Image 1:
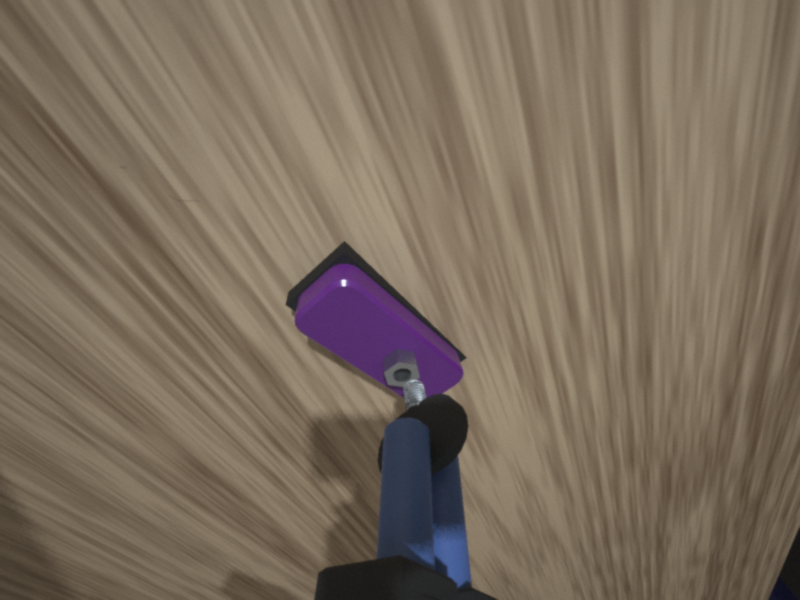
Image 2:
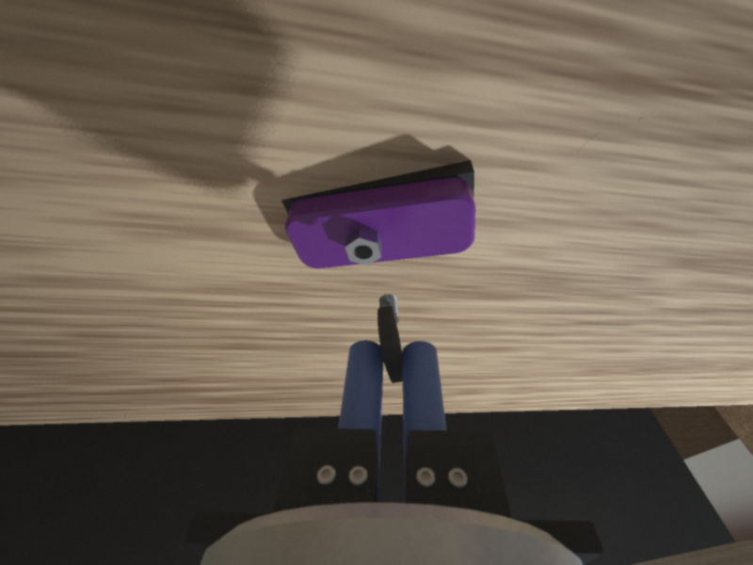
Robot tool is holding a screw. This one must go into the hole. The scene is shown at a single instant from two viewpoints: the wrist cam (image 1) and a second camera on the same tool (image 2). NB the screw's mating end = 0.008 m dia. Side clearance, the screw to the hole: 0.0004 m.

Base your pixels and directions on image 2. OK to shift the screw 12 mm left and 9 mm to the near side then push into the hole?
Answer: Not yet. Swing the screw's rear end 5 degrees left, pivoting on its leading end. Then make that move, and push it straight in.
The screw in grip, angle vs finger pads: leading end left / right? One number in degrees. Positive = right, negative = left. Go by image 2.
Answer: -5
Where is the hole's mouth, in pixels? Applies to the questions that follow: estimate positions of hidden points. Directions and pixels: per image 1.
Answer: (402, 375)
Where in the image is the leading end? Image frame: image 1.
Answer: (413, 386)
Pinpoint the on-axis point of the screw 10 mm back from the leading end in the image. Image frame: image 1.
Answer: (416, 407)
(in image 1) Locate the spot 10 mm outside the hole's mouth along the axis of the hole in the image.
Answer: (404, 392)
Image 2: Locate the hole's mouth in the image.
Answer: (363, 252)
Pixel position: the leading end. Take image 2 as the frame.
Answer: (387, 299)
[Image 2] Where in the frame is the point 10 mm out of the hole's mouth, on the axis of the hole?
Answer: (361, 268)
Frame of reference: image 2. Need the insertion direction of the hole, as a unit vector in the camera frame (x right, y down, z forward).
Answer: [0.02, -0.75, 0.66]
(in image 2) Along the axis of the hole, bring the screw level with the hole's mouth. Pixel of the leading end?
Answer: (388, 267)
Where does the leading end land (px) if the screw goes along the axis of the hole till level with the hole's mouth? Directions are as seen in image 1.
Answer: (406, 351)
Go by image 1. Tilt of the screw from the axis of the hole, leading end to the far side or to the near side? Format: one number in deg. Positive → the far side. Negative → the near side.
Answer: 4
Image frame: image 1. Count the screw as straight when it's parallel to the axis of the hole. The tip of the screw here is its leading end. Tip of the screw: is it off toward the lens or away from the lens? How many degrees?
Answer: Away from the lens, 4°
